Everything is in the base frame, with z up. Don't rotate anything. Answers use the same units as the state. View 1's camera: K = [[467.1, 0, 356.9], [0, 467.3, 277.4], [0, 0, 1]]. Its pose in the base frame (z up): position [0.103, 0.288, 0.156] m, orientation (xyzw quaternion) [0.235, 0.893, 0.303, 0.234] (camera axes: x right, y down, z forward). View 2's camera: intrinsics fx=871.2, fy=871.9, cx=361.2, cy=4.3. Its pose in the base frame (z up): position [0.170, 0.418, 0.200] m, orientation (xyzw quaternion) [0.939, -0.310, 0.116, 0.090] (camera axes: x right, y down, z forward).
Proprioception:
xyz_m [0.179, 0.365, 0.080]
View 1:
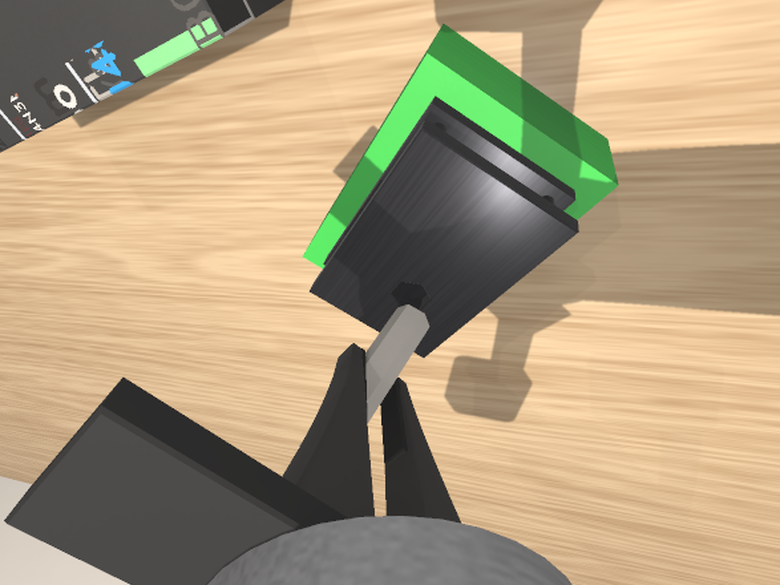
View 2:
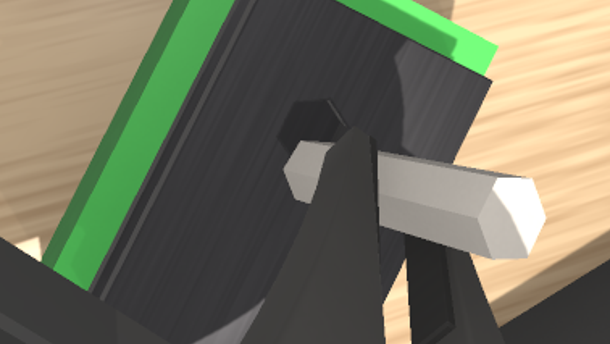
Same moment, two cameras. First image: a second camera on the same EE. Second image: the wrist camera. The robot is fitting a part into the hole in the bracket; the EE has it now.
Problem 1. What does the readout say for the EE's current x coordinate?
0.179
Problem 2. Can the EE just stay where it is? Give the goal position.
[0.179, 0.365, 0.080]
